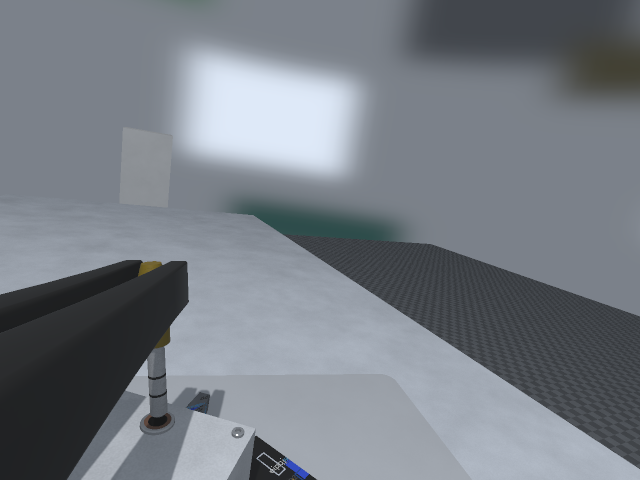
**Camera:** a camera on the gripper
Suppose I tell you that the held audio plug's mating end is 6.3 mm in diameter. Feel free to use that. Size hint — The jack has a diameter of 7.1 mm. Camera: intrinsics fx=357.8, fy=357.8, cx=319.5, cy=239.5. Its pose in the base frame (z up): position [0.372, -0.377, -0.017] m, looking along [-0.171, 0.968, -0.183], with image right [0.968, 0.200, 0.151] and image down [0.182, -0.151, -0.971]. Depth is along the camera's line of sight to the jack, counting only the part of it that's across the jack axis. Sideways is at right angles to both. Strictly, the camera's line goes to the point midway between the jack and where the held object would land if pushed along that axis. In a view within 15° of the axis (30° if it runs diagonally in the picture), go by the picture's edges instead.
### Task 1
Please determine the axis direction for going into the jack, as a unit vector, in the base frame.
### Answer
[0.00, 0.00, -1.00]

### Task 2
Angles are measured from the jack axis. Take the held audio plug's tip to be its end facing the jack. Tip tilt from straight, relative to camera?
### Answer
5° toward the camera.

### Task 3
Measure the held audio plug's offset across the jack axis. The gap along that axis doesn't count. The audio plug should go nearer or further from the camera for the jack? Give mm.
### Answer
Nearer, 1 mm.

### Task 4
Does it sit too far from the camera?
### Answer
Yes.

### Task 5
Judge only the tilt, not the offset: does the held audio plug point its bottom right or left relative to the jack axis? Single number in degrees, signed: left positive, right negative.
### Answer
-6

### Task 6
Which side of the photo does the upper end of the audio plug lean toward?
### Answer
The left.

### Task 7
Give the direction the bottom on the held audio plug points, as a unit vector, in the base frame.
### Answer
[0.14, -0.01, -0.99]

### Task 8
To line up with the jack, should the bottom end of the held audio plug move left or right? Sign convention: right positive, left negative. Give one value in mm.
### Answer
0

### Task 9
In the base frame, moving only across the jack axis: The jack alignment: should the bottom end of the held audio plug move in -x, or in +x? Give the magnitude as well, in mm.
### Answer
0 mm

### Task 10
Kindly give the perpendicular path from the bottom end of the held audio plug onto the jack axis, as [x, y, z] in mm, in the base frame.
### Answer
[0.3, -1.1, 0.0]

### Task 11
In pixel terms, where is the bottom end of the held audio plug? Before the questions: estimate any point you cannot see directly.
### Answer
(159, 414)

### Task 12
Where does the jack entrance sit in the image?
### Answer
(157, 420)

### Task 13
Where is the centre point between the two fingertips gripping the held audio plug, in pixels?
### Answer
(159, 280)

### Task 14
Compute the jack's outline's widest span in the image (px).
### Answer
20 px

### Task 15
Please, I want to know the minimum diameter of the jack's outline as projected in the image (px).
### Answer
12 px

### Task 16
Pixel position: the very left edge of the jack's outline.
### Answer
(148, 421)

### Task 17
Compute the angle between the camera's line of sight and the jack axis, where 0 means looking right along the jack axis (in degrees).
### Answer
52°

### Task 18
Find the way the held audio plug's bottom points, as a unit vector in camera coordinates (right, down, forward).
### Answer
[-0.02, 0.99, 0.15]

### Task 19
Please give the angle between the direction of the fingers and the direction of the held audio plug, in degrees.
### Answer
90°

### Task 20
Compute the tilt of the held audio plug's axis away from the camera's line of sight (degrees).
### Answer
58°

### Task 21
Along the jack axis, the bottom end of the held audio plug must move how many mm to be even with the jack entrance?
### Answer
2 mm

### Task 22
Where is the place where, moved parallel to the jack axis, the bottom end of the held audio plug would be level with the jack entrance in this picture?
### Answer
(158, 418)
